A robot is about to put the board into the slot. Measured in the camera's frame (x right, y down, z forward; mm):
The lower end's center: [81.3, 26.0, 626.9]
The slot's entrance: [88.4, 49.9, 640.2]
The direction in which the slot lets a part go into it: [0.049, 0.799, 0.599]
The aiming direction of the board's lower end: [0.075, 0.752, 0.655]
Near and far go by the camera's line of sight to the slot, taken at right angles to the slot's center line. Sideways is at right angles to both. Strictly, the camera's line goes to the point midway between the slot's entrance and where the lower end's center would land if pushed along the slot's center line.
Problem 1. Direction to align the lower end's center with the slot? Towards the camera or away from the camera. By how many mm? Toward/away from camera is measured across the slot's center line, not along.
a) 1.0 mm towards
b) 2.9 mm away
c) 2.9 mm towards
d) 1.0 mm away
c
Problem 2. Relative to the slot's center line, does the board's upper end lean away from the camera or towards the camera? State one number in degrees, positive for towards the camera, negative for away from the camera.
+4.3
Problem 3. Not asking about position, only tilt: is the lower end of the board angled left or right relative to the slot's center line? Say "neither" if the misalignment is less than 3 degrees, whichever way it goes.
neither
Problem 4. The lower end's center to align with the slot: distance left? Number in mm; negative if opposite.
-6.1
